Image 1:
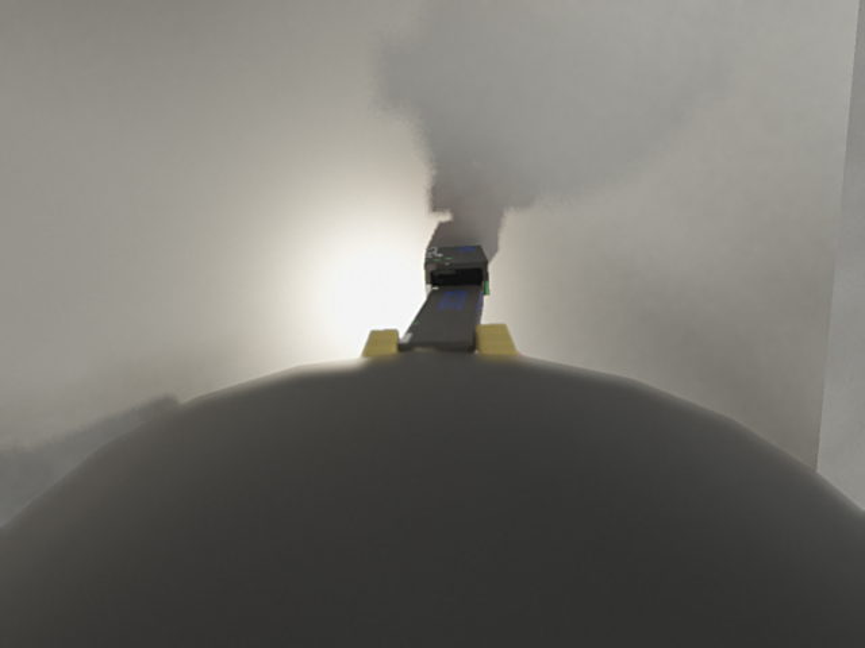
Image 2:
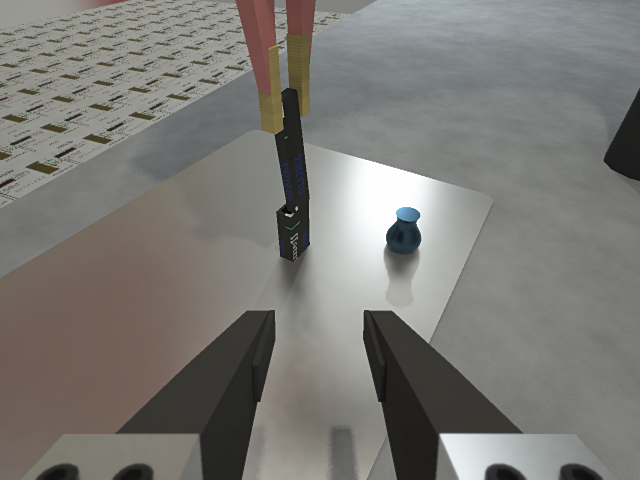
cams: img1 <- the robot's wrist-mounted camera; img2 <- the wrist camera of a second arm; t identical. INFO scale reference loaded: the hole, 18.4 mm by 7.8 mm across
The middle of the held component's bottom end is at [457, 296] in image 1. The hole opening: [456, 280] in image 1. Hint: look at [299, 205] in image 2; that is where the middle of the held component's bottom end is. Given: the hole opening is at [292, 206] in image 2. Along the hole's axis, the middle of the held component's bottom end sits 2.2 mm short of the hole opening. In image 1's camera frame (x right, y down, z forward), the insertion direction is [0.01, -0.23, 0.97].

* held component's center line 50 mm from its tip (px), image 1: [445, 329]
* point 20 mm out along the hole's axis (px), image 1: [458, 291]
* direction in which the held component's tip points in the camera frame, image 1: [0.11, -0.21, 0.97]
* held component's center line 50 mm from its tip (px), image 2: [289, 141]
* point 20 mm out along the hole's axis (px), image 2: [291, 181]
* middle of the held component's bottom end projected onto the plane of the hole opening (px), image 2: [299, 208]
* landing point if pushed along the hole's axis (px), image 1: [457, 294]
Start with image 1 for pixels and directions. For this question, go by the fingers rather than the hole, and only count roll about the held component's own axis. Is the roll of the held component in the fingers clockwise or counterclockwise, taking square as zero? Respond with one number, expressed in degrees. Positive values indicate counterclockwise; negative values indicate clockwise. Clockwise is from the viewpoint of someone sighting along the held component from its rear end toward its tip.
0
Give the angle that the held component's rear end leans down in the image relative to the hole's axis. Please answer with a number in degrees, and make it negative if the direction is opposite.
-1
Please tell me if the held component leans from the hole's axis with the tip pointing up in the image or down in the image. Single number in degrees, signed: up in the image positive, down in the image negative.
-1
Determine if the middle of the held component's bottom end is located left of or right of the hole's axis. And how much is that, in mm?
0 mm
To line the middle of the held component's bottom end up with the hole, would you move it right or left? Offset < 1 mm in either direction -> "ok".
ok
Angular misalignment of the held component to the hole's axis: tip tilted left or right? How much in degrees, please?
right, 6°
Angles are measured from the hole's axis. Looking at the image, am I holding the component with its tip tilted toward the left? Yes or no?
No
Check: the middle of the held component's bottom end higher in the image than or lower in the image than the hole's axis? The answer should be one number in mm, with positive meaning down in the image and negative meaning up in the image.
5
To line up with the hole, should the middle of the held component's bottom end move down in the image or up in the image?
up
